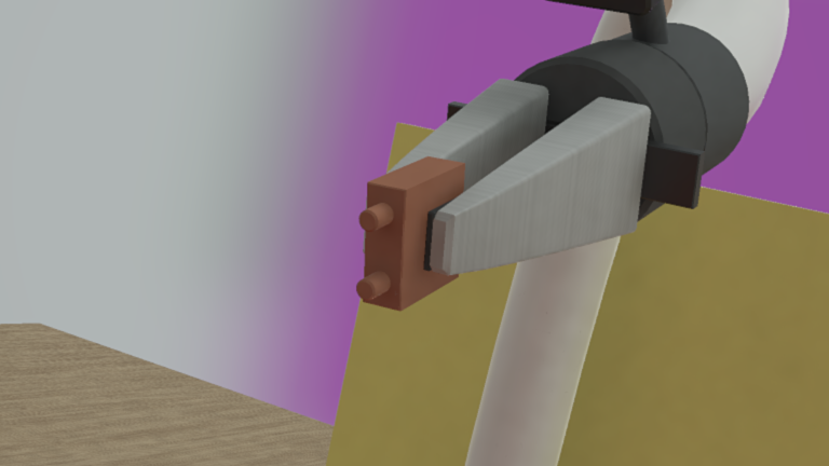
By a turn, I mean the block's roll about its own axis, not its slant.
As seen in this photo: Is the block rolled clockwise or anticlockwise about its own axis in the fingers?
anticlockwise

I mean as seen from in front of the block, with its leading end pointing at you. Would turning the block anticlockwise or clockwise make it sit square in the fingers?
clockwise
